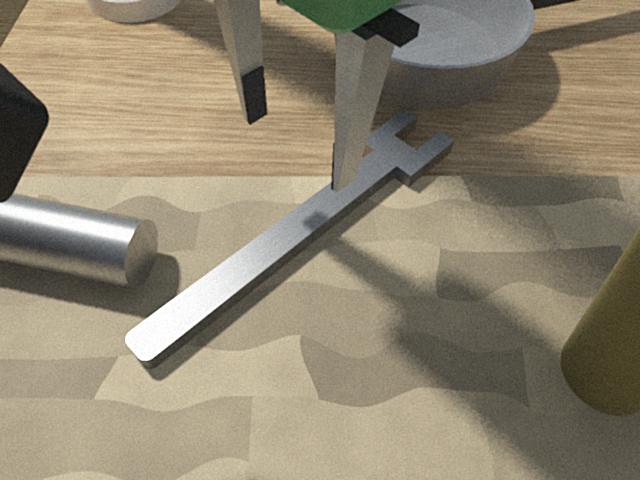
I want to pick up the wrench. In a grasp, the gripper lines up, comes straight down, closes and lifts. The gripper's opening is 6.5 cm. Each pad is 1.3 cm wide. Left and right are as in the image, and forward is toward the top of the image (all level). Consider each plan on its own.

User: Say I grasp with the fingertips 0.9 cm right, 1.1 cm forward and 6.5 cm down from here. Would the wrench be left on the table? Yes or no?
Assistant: No

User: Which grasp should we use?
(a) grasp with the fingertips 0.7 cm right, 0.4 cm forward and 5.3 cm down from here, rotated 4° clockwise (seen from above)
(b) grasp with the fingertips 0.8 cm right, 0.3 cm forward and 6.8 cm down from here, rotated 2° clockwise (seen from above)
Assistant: (b)

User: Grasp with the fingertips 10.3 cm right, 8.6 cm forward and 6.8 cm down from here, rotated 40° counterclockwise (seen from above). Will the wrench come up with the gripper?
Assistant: No.

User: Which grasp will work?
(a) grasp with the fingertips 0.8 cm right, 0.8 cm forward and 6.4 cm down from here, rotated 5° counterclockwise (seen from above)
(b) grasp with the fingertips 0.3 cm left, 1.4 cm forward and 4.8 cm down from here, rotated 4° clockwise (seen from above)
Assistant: (a)

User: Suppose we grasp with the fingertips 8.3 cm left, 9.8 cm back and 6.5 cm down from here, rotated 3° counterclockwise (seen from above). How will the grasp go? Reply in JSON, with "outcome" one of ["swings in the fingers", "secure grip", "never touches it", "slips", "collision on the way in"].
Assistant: {"outcome": "swings in the fingers"}

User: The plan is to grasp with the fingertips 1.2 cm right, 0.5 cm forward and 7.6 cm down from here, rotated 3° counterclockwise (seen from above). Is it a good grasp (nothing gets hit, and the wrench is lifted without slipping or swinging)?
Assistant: No.
